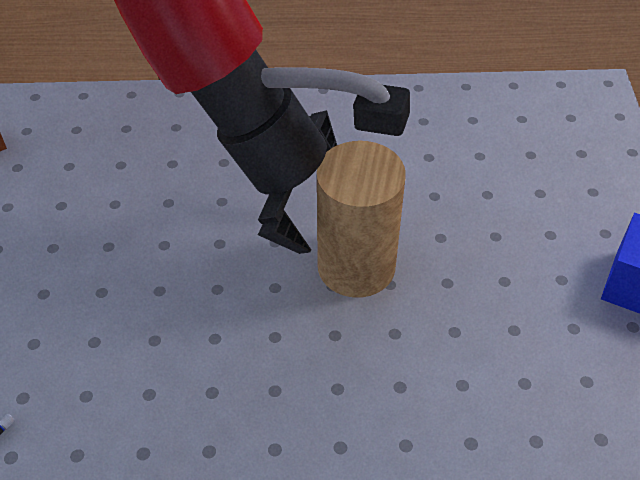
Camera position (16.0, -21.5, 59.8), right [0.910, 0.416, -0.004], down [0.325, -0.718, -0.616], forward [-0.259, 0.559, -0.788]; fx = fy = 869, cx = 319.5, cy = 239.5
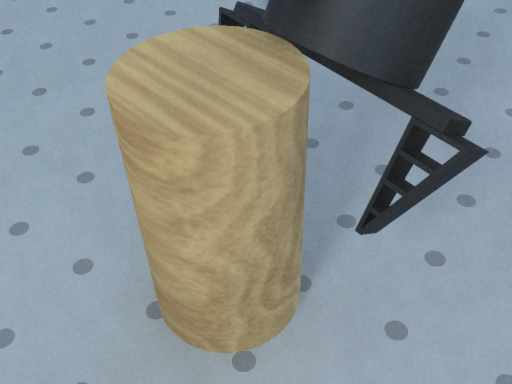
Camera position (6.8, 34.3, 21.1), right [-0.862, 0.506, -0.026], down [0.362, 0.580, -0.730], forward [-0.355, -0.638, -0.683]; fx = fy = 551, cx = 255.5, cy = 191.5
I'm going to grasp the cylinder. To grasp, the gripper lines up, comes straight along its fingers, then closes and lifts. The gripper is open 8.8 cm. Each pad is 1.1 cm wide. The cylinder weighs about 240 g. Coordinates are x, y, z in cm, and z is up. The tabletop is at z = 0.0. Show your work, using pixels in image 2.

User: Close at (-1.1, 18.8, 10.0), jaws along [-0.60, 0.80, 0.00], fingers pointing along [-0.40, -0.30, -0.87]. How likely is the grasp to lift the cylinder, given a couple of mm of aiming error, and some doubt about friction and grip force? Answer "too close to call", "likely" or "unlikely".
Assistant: Open fingertips: (132, 67) and (350, 113)
Their height above the table: 10.0 cm
Way in: clear.
The fingers overlap it by 2.2 cm from their tips.
Width at the pads: 6.6 cm
Once gripped, the pads press on it head-on.
Weight: about 240 g
Center of mass: (220, 200)
The pads can hold that.
Answer: likely
